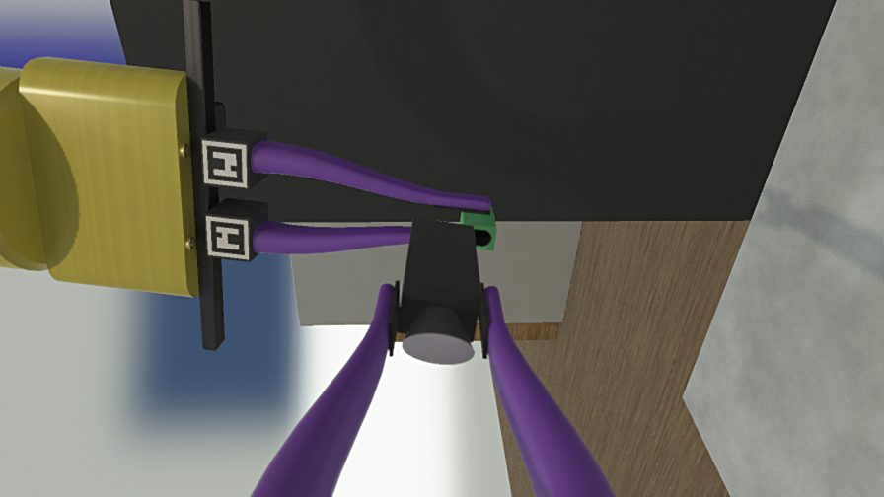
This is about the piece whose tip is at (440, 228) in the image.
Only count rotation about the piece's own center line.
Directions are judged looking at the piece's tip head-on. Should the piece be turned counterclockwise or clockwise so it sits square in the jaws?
clockwise
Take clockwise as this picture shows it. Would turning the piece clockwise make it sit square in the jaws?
no
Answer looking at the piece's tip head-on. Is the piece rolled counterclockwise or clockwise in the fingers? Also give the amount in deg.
7 degrees counterclockwise
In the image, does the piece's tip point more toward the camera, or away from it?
away
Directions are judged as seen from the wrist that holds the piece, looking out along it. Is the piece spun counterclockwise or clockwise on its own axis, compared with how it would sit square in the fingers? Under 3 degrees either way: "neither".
clockwise
